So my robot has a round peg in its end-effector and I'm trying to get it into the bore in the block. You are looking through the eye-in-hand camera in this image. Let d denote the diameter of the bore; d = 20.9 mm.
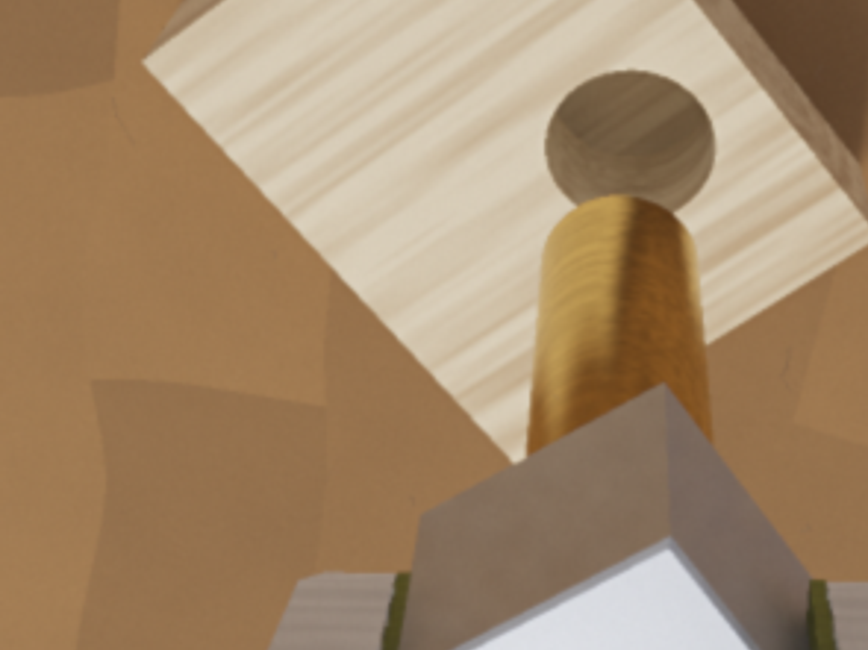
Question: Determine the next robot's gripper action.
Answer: It's lined up and straight, so slide it straight in.

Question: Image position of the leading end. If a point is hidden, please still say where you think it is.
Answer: [619, 265]

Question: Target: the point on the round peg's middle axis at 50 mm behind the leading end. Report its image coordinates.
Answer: [619, 596]

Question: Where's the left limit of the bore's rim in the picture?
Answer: [544, 147]

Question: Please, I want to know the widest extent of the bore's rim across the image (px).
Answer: 172 px

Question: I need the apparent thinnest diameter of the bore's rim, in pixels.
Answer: 153 px

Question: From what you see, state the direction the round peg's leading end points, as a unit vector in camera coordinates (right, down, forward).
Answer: [-0.01, -0.38, 0.93]

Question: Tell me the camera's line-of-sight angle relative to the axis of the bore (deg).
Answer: 26.7°

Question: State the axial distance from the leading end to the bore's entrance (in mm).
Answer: 29 mm

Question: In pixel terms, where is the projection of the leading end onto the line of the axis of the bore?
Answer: [629, 269]

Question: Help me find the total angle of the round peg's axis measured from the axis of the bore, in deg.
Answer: 0.6°
